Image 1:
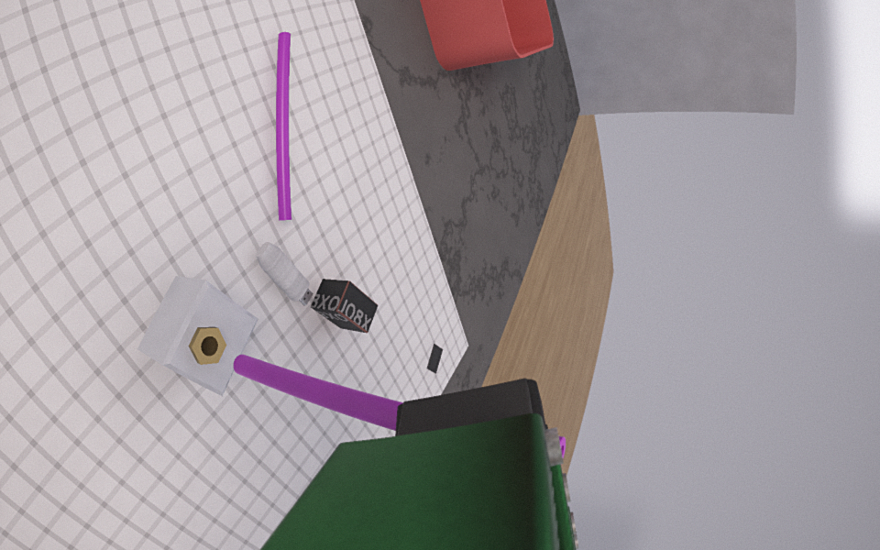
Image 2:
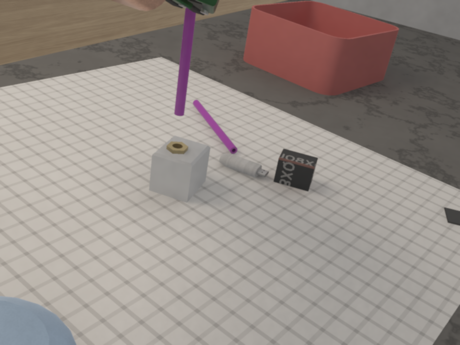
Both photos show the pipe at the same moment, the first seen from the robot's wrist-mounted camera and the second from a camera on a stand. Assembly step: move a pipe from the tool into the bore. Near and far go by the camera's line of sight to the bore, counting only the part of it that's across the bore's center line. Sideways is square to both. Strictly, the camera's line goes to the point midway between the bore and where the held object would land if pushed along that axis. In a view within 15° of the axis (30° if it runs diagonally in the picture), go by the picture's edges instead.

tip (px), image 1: x=241, y=364
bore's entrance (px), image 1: x=209, y=346
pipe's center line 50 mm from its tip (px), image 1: x=361, y=405
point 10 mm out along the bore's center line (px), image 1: x=223, y=351
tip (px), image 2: x=179, y=114
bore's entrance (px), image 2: x=177, y=146
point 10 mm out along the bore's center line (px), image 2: x=179, y=132
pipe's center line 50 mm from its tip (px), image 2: x=187, y=38
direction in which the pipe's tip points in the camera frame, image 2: [-0.15, 0.86, 0.49]
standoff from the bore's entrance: 24 mm
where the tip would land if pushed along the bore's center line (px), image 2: x=175, y=146
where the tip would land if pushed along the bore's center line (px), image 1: x=205, y=350
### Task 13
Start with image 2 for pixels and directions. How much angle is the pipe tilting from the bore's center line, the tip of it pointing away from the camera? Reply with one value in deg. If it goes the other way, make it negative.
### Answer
0
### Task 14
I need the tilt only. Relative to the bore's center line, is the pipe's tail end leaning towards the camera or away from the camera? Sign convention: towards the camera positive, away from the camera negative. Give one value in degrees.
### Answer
0
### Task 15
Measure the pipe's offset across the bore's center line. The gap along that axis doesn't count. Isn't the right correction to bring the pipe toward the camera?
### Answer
No
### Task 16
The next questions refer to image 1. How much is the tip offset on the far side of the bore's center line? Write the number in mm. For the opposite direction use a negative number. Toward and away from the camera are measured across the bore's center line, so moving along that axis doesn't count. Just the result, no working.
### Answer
-1
